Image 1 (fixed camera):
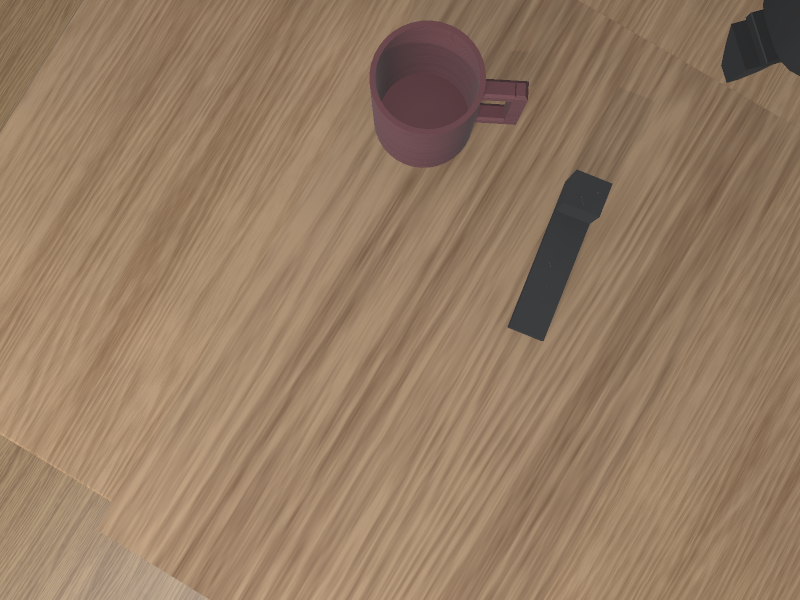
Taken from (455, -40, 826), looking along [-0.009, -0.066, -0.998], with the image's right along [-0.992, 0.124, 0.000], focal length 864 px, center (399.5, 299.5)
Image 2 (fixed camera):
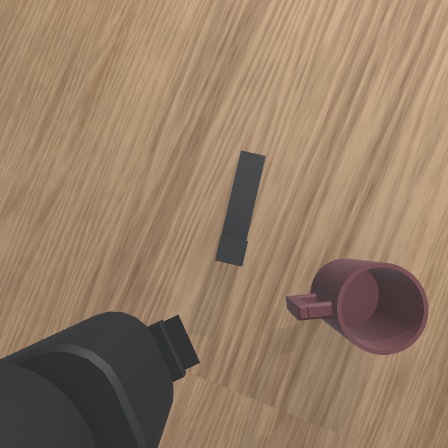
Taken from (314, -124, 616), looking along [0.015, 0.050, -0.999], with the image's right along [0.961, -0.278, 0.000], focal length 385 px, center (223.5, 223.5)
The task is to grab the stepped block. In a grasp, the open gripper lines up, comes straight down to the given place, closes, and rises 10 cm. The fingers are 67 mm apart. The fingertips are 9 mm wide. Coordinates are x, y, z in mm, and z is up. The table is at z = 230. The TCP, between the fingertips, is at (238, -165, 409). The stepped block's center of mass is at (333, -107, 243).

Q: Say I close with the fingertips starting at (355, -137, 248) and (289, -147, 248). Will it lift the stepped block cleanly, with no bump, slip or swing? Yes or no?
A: No
